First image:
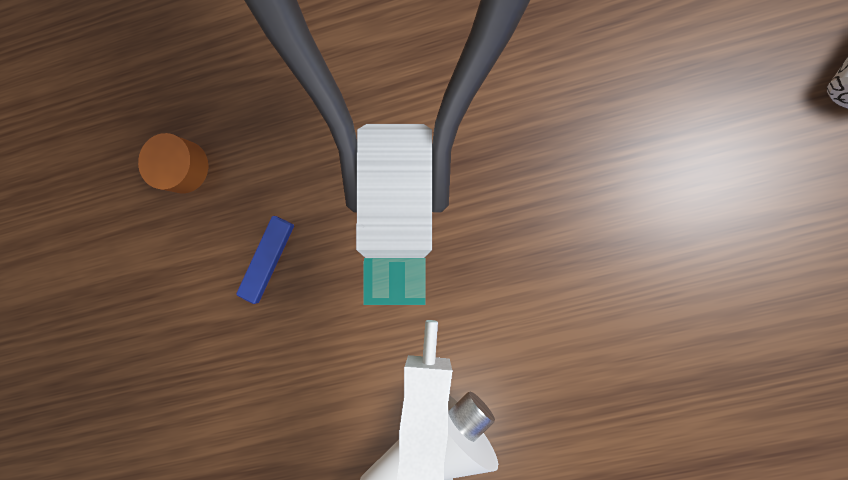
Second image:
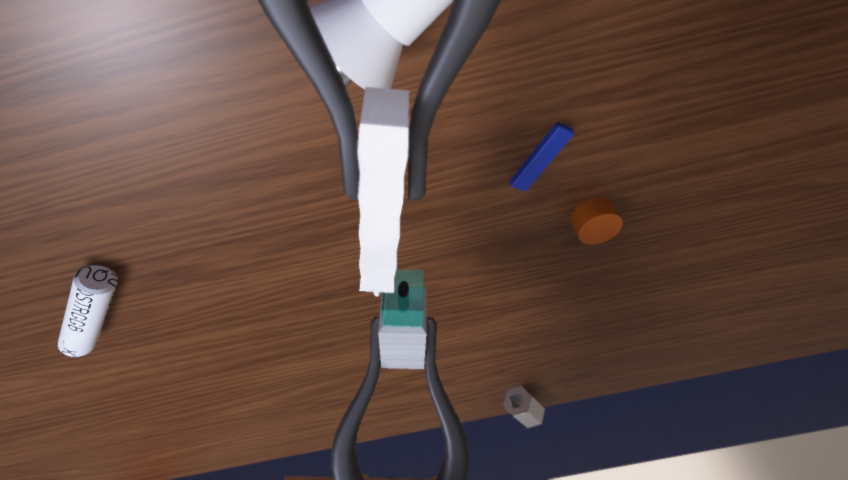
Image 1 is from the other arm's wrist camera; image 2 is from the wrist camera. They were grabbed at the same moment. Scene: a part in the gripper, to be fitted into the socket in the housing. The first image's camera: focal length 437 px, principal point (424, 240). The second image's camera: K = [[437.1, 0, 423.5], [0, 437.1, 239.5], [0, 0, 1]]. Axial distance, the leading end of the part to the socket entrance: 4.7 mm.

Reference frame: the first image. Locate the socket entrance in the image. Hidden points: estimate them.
(396, 301)

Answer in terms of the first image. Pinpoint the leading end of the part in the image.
(431, 321)

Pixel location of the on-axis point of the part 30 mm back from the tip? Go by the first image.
(422, 445)

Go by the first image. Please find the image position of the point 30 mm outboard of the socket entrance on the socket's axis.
(396, 419)

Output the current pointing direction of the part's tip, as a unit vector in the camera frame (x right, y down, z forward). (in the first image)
[0.08, -0.99, 0.09]

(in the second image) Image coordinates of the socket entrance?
(403, 289)

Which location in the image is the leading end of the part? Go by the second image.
(377, 288)

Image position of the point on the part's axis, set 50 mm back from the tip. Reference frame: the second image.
(382, 183)

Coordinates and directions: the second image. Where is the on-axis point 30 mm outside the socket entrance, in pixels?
(403, 232)

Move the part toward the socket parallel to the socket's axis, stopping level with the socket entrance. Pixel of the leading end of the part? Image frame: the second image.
(378, 296)

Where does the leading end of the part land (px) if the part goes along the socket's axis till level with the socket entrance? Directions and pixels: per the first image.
(431, 302)

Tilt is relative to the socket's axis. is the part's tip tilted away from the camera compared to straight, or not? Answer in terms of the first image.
yes

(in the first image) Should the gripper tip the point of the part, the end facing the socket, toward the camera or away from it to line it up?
Toward the camera

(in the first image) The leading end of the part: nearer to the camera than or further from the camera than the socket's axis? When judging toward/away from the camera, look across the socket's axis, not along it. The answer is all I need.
nearer

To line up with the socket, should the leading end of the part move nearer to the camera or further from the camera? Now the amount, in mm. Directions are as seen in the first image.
further, 3.7 mm

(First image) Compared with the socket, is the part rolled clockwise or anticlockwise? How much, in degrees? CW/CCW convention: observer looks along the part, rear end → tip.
anticlockwise, 1°

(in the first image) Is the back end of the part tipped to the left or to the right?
left

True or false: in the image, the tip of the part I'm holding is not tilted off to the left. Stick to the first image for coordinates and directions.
True

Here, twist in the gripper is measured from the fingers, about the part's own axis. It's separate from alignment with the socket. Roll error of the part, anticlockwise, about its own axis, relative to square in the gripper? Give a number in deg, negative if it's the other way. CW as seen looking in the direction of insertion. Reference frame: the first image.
0
